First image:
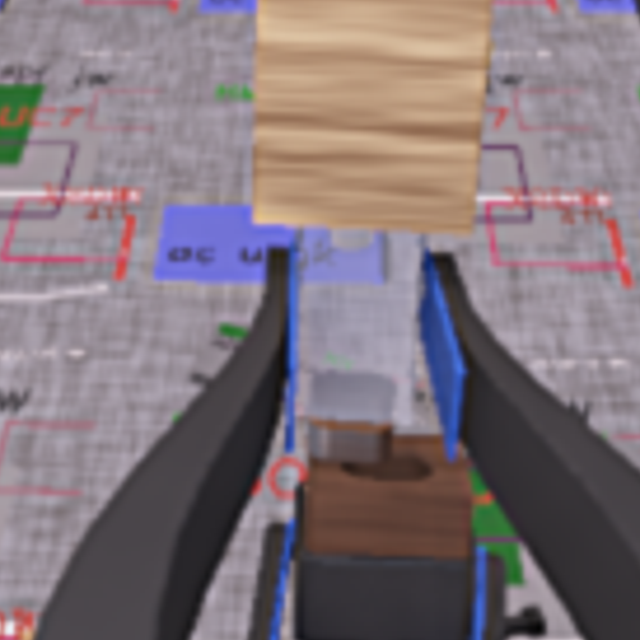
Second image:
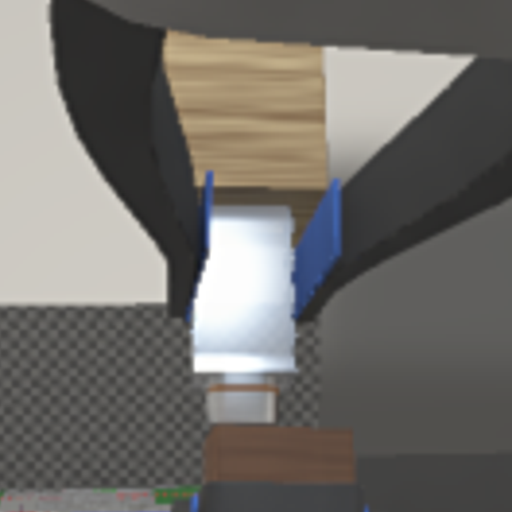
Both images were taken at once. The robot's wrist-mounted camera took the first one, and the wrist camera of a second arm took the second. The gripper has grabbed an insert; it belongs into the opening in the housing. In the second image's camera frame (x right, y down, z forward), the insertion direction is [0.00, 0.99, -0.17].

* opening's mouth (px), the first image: (387, 464)
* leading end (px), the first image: (349, 451)
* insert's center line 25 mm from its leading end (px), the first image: (358, 286)
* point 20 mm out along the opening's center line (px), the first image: (396, 336)
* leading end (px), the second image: (243, 426)
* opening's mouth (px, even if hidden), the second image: (275, 437)
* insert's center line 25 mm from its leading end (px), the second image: (241, 283)
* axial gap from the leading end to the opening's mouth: 1.8 mm
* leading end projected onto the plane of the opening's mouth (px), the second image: (243, 436)
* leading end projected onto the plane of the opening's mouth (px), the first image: (348, 462)

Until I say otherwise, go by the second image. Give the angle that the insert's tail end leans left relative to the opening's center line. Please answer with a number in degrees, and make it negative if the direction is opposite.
0.4

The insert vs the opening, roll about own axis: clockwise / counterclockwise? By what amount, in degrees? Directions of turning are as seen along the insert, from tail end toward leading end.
clockwise, 4.4°
